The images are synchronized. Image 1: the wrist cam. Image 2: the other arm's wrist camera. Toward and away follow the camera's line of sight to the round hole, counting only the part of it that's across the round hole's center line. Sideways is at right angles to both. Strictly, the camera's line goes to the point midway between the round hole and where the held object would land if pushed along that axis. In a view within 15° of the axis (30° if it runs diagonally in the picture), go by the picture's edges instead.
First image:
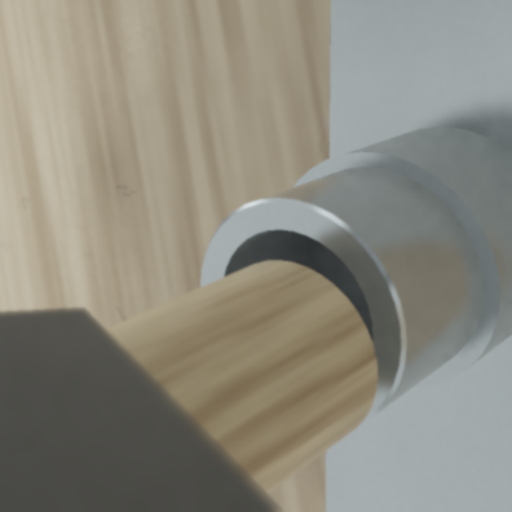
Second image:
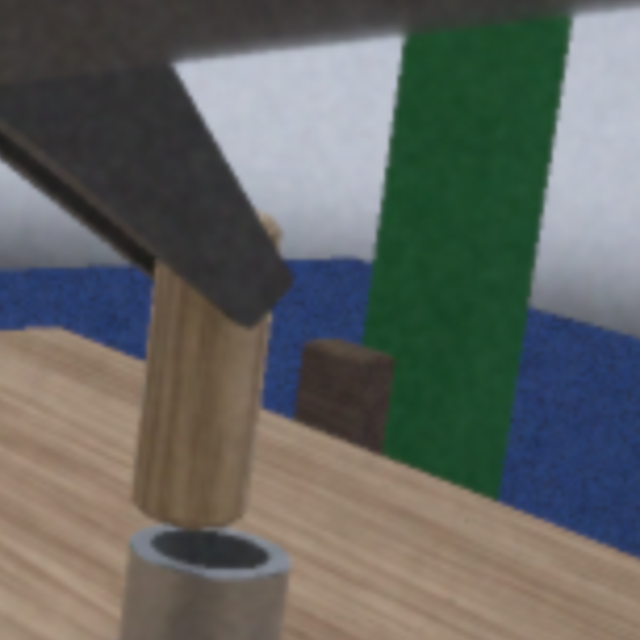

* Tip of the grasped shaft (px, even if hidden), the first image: (302, 344)
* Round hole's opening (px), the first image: (292, 313)
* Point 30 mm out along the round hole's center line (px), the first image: (128, 400)
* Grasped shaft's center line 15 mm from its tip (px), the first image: (223, 389)
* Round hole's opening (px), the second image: (210, 549)
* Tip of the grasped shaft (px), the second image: (187, 514)
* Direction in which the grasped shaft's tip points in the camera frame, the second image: [-0.08, 0.97, 0.22]
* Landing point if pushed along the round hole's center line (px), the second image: (182, 549)
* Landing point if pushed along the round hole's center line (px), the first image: (331, 327)
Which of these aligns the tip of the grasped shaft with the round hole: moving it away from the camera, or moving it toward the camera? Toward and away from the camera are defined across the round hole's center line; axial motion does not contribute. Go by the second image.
Away
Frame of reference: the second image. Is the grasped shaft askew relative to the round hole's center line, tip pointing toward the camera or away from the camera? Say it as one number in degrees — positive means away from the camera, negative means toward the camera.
0.0
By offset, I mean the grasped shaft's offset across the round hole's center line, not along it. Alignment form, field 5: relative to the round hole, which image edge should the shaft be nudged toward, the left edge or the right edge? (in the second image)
Right edge
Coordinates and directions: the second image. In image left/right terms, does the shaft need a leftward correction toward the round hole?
No
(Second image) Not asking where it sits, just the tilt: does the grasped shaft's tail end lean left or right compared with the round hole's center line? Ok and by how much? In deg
0.0°
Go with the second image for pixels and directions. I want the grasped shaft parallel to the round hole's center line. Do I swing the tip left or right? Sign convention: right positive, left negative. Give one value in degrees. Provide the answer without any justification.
0.0
